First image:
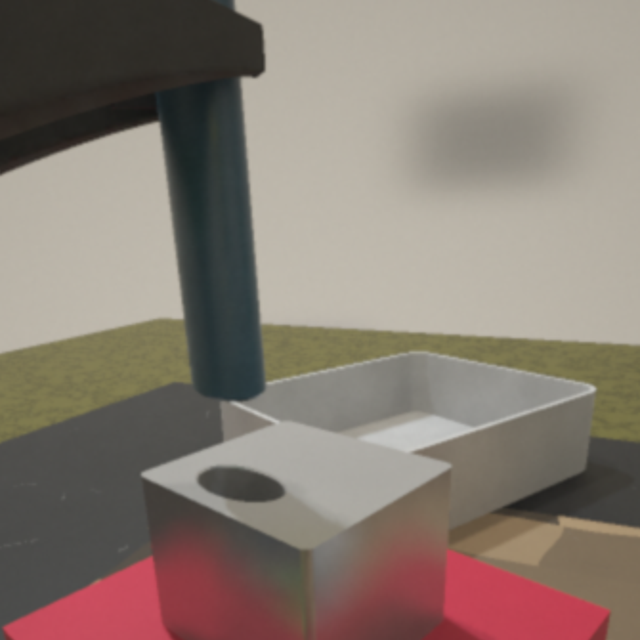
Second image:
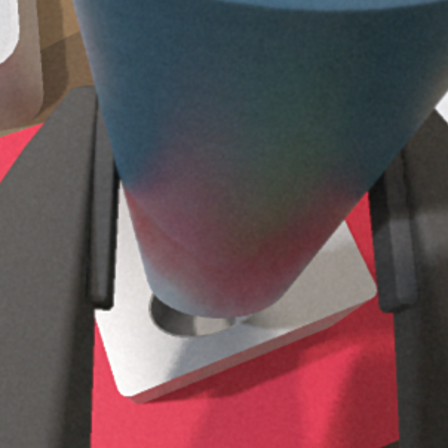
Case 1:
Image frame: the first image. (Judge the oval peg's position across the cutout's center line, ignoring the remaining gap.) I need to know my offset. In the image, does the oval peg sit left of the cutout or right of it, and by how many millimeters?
Left of it, 1 mm
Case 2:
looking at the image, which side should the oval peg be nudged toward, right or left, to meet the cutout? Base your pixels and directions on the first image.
right
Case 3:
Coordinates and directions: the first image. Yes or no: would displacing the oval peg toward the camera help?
No
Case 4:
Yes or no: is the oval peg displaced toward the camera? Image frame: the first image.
Yes
